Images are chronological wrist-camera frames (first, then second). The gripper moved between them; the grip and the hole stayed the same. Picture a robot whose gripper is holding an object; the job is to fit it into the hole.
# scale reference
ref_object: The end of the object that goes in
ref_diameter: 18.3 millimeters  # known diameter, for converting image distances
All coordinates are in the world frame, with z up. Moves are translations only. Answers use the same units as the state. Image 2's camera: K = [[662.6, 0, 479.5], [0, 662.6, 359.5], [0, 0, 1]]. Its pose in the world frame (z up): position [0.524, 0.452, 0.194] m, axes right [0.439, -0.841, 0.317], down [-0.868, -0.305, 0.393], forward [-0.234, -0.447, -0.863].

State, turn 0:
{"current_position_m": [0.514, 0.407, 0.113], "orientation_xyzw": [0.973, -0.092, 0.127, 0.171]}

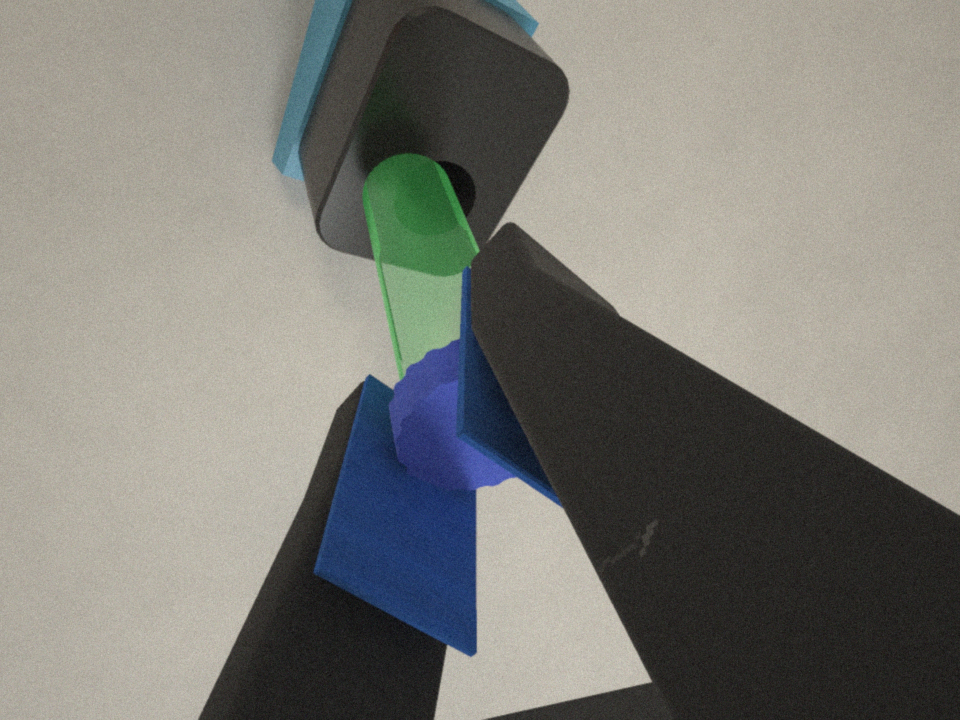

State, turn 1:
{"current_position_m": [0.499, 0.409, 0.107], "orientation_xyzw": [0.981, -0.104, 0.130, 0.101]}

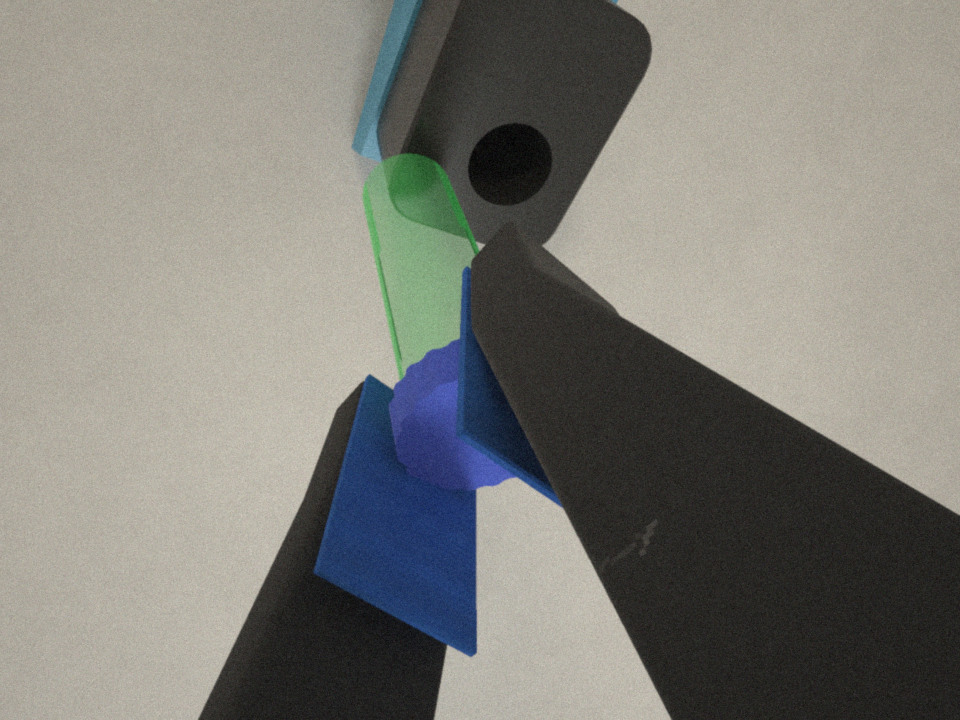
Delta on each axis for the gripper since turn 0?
[-0.015, 0.002, -0.006]
